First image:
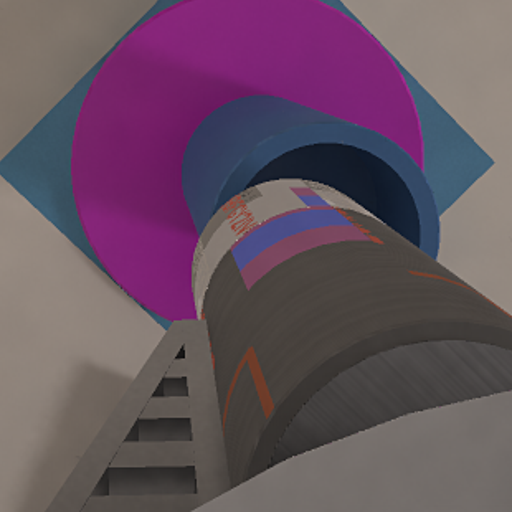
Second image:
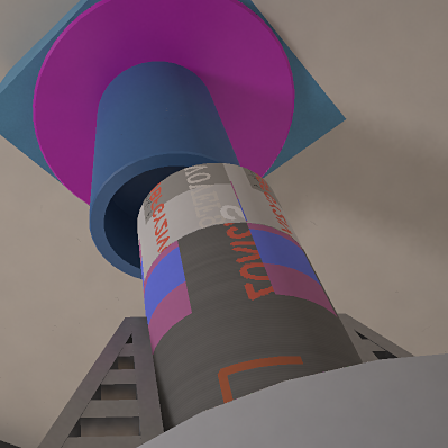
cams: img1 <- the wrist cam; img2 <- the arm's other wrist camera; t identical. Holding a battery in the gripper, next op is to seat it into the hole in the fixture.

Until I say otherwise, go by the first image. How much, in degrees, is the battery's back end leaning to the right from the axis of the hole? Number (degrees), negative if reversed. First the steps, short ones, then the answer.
Tip at (288,274)
30 mm back along its center line: (337,351)
If it were straight, that would be at (343,353)
The difference has a component of 6.2 px to the left
At about 7.87 px/mm, that's 6.2 / 7.87 = 0.8 mm
Its back end leans asin(0.8 / 30) = 2° that way, so its tip points to the right
=> -2

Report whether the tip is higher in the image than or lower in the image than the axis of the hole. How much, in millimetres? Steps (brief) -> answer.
Tip at (288,274), hole at (325,238)
Gap along the axis ≈ 5.0 mm
Pushed straight in, it lands at (282,265)
Its miss has a component of 26.4 px toward the bottom of the picture
Scale that way ≈ 5.55 px/mm
Offset = 26.4 / 5.55 = 4.8 mm
=> lower, 4.8 mm
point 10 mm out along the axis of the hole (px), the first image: (342,256)
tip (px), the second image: (207,221)
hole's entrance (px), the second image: (171,223)
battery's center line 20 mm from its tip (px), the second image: (225,284)
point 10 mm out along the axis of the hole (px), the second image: (175,250)
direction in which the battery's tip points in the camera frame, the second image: [-0.02, -0.55, 0.83]
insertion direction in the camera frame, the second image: [0.01, -0.54, 0.84]
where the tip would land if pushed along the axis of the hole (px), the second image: (203,208)
